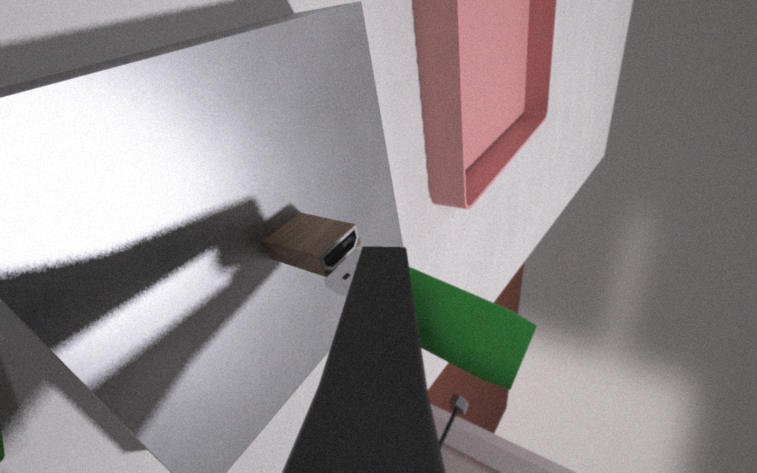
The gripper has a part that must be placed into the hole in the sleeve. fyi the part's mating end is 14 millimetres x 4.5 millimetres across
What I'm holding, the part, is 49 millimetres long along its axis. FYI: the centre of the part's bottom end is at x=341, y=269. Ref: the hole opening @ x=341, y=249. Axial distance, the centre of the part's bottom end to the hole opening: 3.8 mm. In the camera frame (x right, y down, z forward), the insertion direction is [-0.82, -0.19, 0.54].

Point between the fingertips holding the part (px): x=384, y=278
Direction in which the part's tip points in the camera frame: [-0.83, -0.34, 0.44]
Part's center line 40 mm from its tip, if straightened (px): x=485, y=313
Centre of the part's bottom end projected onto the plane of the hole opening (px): x=330, y=266
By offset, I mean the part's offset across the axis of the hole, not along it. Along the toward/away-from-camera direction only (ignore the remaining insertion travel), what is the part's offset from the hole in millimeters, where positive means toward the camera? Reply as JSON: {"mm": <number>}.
{"mm": 2.7}
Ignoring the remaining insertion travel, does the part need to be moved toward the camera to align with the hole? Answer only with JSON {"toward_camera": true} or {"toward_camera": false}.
{"toward_camera": false}
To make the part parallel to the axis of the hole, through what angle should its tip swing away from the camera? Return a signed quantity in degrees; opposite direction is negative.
7
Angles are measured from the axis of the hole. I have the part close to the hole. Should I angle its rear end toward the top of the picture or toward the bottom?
Top
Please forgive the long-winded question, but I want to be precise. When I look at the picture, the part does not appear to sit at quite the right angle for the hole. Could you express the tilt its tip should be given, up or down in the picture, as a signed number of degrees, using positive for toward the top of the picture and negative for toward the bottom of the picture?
-8°
